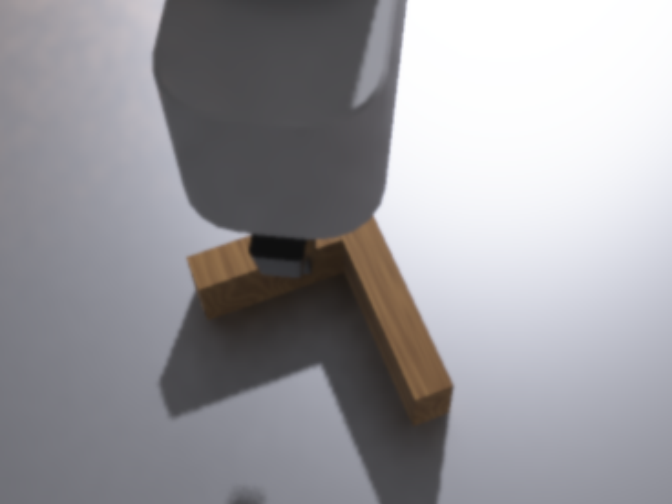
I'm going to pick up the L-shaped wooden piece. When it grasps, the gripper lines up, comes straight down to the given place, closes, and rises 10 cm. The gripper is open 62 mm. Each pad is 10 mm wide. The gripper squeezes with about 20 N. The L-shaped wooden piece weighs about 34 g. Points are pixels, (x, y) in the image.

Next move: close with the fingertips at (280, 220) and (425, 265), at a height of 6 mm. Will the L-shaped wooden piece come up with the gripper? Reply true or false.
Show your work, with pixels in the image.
Way in: clear.
The fingers overlap it by 21 mm from their tips.
They meet a corner or a slope.
That's too steep for friction to hold.
Answer: false
